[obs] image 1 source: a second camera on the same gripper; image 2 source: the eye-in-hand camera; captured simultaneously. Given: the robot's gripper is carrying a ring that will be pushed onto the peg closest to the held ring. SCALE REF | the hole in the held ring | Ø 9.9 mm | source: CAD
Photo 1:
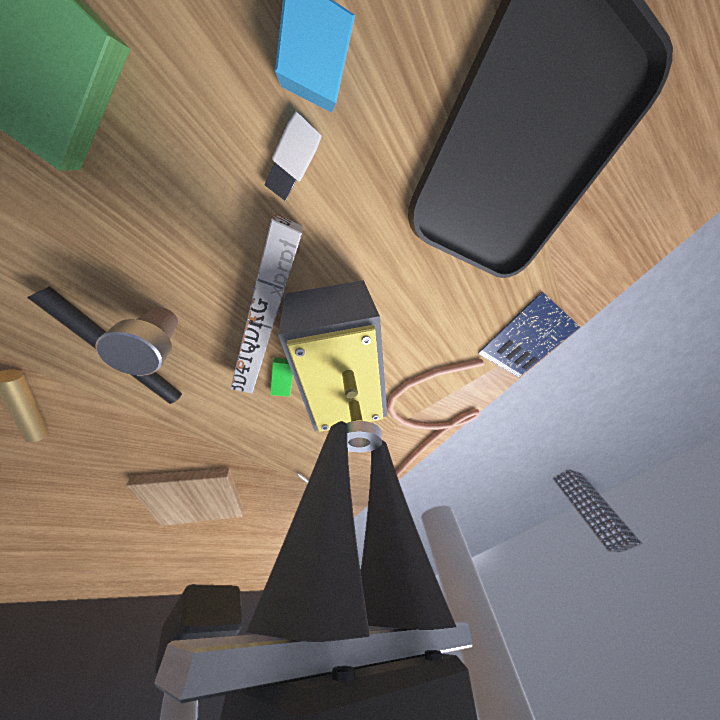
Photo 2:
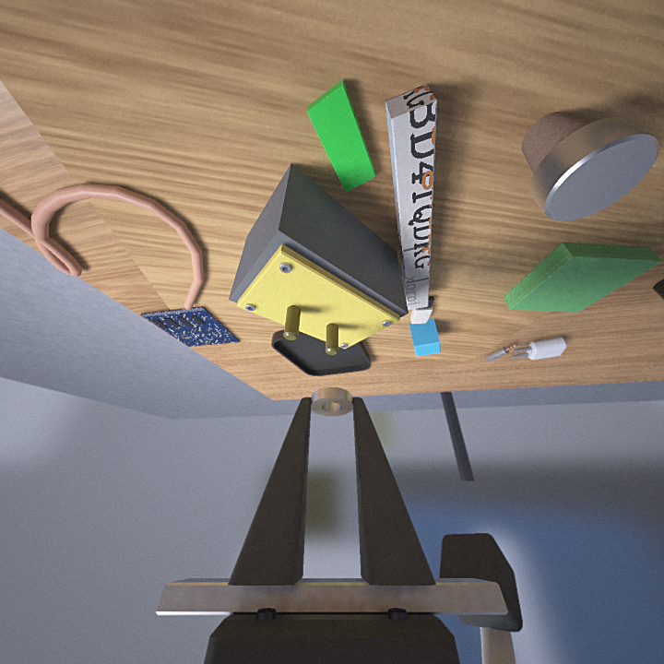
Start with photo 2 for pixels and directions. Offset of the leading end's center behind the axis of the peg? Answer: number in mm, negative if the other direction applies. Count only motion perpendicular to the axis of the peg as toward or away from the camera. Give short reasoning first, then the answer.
Photo 2: leading end at (332, 397), peg at (332, 352)
Photo 1: leading end at (359, 431), peg at (351, 394)
Let g be the gap along the axis, d the offset away from photo 2's camera, and s the offset to the right in photo 2
s ≈ 0.0 mm
In photo 2 it looks 21.8 mm out along the axis: 0.9 g + 0.43 d = 21.8
In photo 1 it looks 17.0 mm out along the axis: 0.72 g - 0.45 d - 0.53 s = 17.0
Solving: g = 24.0 mm, d = 0.6 mm
Answer: 0.6
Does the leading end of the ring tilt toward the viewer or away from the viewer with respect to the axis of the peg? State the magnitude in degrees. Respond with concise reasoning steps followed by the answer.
If it were straight, the ring would be seen about 75° from end-on
It's seen about 62° from end-on
Its tail end leans 75 - 62 = 13° toward the viewer, so its leading end points away from the viewer
Answer: away, 13°
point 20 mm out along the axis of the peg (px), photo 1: (357, 425)
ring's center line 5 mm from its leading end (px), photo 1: (359, 442)
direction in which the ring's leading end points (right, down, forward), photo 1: [0.00, -0.73, 0.68]
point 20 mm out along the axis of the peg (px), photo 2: (332, 389)
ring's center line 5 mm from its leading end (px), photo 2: (332, 406)
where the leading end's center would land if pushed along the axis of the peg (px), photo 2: (332, 353)
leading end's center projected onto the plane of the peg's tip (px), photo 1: (352, 394)
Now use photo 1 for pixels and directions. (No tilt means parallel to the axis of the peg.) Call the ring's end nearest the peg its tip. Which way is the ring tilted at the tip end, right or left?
Right
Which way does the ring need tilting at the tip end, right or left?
Left
